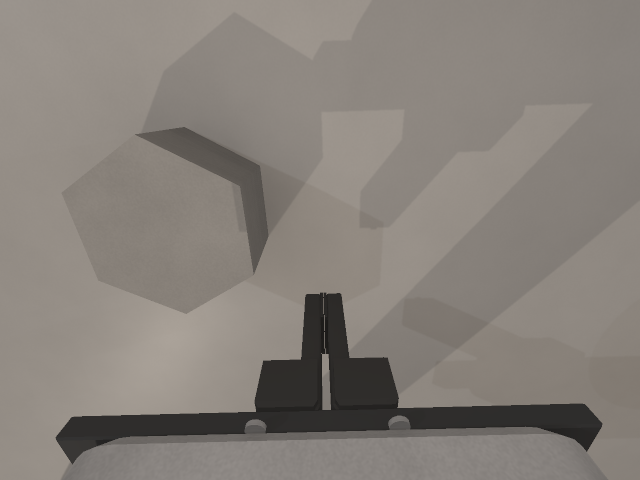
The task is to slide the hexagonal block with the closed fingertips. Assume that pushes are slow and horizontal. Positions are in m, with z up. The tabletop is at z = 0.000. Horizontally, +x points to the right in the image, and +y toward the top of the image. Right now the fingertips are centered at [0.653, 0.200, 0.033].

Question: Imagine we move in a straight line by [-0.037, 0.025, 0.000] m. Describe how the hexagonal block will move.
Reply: It slides along with almost no turn.

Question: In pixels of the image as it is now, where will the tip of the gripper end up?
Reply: [229, 260]

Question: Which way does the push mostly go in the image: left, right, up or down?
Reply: left

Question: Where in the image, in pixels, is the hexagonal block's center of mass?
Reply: [185, 218]

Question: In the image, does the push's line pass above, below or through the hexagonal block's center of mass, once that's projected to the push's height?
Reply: Through it

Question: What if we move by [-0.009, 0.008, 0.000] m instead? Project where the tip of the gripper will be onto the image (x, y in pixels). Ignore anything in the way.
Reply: [301, 294]
